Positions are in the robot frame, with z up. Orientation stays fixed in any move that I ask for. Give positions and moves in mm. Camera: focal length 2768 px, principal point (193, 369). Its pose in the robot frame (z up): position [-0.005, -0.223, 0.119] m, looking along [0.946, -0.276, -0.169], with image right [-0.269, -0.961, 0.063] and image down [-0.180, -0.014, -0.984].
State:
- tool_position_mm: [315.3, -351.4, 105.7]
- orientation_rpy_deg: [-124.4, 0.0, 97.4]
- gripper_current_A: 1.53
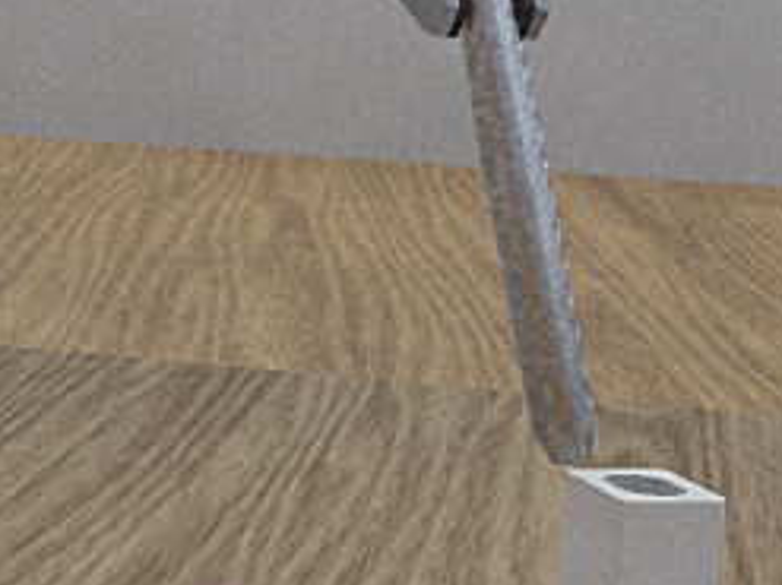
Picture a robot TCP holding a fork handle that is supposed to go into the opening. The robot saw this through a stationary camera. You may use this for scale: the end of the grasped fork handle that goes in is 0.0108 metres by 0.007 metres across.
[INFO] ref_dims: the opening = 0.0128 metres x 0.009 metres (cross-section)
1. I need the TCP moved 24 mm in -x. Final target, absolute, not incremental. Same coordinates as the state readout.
[291.3, -351.4, 105.7]
